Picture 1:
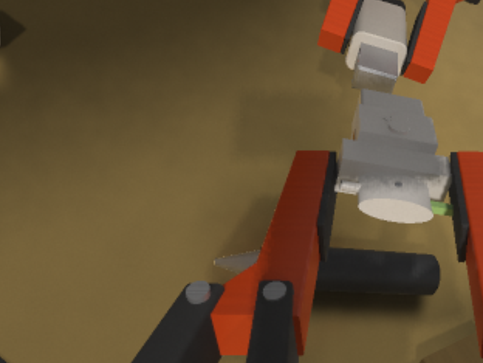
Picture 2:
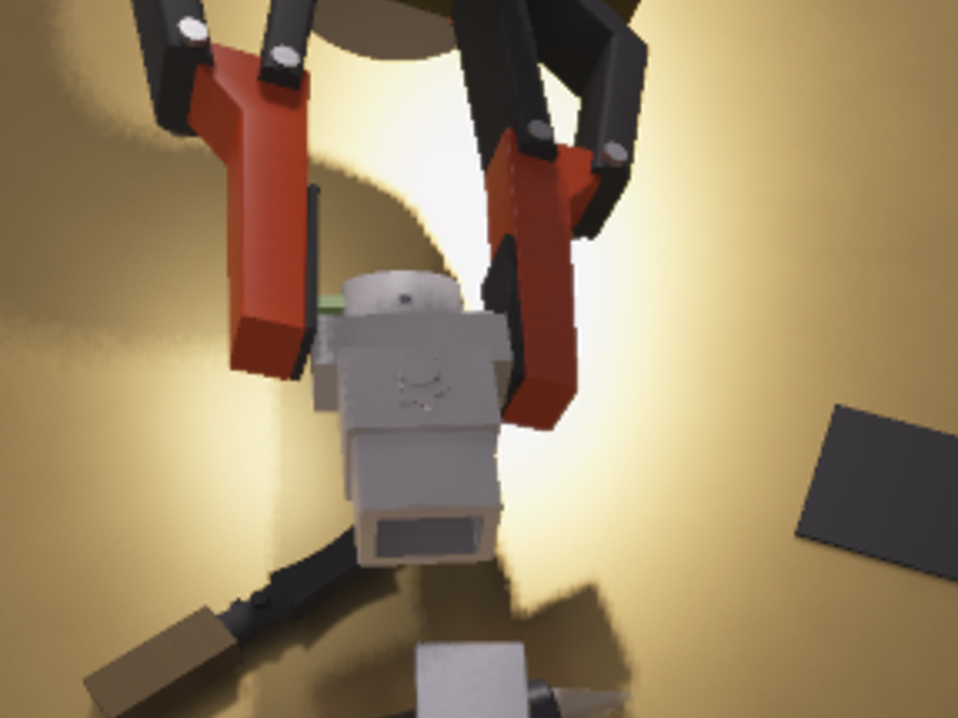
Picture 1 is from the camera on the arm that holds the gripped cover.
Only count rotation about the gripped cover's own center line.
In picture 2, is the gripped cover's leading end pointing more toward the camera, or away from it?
toward
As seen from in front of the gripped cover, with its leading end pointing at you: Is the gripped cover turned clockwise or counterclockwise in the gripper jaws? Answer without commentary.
counterclockwise
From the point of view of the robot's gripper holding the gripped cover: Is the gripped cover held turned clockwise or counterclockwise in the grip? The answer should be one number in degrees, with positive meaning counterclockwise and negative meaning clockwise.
-14
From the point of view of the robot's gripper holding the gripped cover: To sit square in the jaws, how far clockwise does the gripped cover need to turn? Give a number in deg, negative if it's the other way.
-14
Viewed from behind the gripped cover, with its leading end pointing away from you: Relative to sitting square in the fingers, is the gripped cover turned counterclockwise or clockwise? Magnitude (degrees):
14° clockwise
